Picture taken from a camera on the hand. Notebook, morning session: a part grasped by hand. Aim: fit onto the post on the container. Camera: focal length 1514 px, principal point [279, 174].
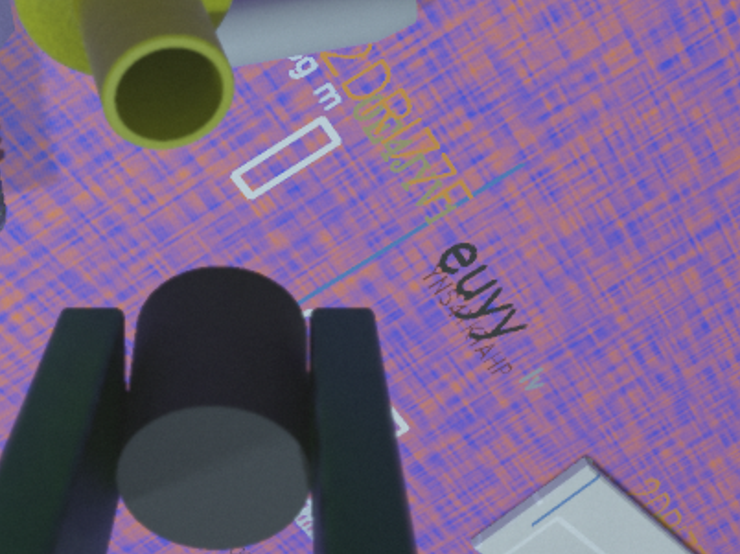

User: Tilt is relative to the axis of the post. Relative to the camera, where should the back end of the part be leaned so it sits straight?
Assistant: Away from the camera

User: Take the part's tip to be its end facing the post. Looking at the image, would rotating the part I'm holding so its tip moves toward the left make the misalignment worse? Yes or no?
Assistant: No

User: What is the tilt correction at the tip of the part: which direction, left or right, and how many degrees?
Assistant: Left, 13°

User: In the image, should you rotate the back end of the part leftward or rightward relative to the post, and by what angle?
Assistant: Rightward, 13°

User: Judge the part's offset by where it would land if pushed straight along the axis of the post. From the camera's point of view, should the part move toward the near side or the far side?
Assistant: Toward the near side.

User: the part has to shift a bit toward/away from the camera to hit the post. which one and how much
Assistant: toward, 25 mm
